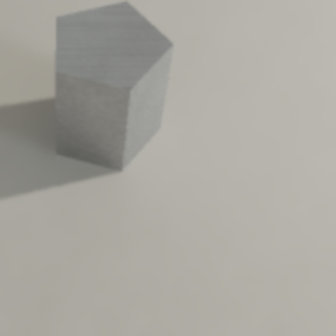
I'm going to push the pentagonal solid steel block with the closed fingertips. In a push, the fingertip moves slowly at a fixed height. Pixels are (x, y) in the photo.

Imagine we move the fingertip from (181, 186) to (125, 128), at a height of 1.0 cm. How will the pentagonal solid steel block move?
It slides along with almost no turn.
